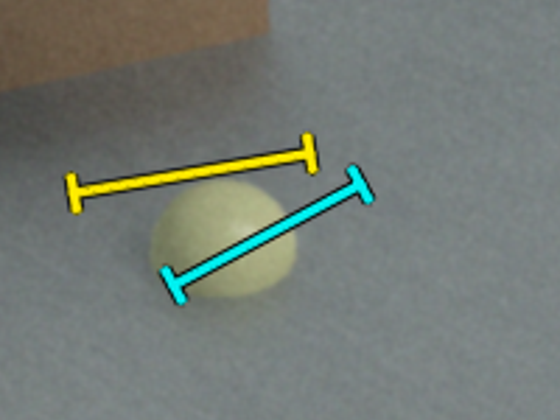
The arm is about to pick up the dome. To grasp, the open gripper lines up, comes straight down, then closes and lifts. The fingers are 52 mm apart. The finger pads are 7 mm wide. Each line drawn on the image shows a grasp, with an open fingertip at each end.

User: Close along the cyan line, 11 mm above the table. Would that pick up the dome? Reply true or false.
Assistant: false
